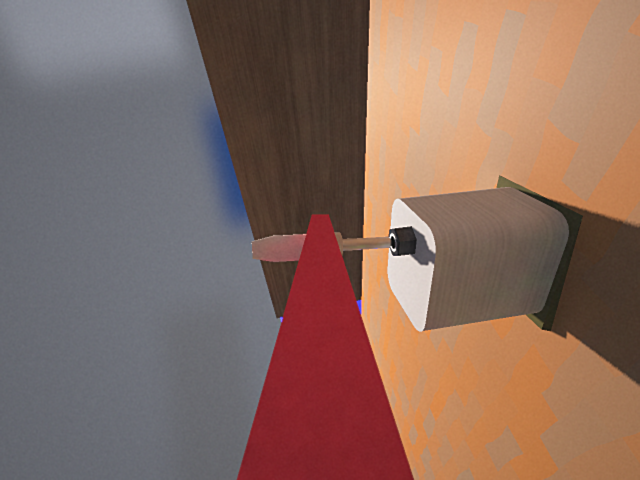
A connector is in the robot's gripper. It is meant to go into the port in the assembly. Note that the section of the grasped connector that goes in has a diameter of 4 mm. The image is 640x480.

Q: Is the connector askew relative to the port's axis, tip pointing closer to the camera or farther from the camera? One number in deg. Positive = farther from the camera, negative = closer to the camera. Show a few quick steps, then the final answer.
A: If it were straight, the connector would be seen about 70° from end-on
It's seen about 67° from end-on
Its back end leans 70 - 67 = 3° closer to the camera, so its tip points farther from the camera
Answer: 3

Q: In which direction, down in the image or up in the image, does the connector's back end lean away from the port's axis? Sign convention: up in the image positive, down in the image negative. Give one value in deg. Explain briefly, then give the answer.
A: Tip at (389, 242)
30 mm back along its center line: (304, 247)
If it were straight, that would be at (304, 252)
The difference has a component of 5.5 px up in the image
At about 2.99 px/mm, that's 5.5 / 2.99 = 1.8 mm
Its back end leans asin(1.8 / 30) = 3° that way, so its tip points down in the image
Answer: 3
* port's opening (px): (393, 242)
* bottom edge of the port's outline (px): (393, 249)
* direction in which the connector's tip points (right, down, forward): [0.98, -0.05, 0.18]
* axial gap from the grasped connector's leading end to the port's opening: 1.2 mm
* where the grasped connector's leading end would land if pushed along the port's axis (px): (393, 241)
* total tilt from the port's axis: 5 degrees
